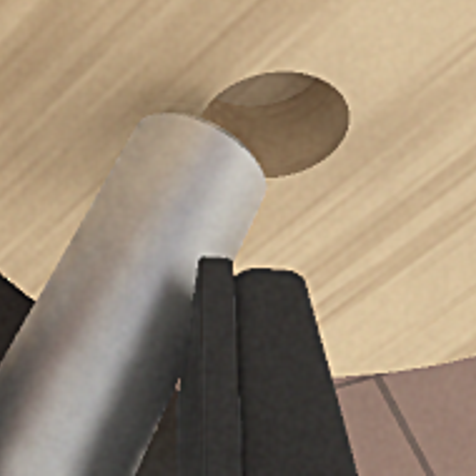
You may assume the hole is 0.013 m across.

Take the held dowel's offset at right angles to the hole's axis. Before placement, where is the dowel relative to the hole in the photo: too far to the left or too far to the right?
It's too far to the left.
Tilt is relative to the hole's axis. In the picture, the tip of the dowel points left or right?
right
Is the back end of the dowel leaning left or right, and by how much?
Left, 31°
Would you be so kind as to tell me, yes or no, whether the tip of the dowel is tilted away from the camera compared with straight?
No
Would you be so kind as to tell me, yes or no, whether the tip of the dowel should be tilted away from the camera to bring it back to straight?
Yes
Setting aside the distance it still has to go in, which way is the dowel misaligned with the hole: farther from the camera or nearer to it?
Nearer
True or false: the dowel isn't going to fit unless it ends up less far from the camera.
False
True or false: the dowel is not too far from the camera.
True
